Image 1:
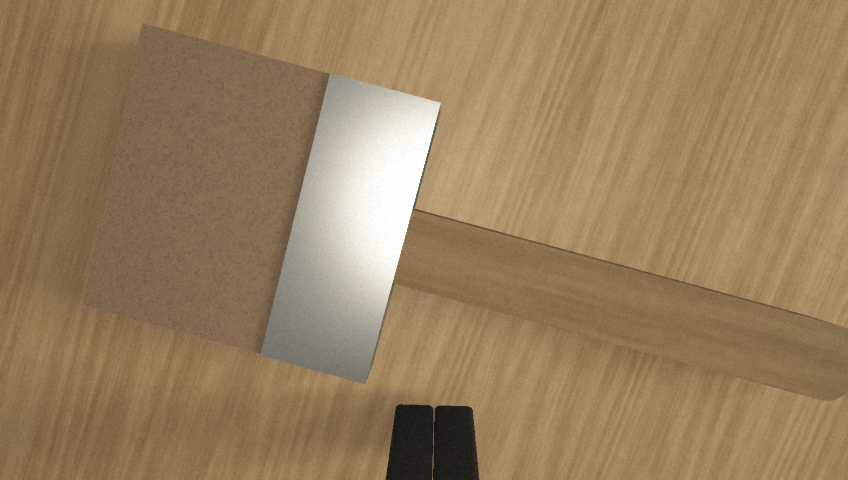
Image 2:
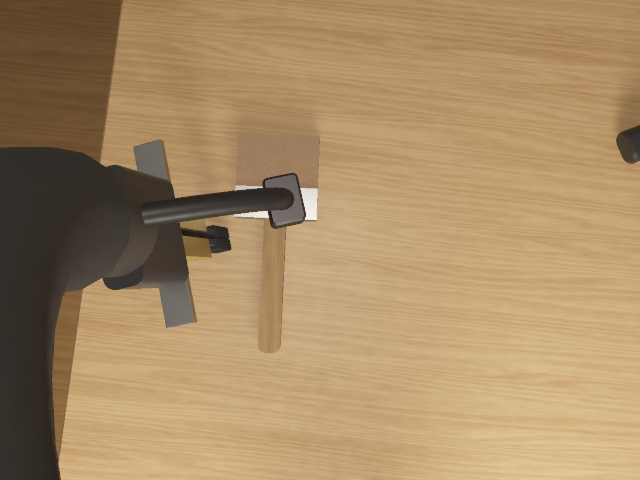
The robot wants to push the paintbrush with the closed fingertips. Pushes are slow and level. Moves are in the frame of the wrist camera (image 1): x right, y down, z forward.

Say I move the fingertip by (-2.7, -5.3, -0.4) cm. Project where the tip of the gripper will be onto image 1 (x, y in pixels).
(327, 224)

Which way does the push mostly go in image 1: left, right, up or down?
up

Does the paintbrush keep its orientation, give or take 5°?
No.
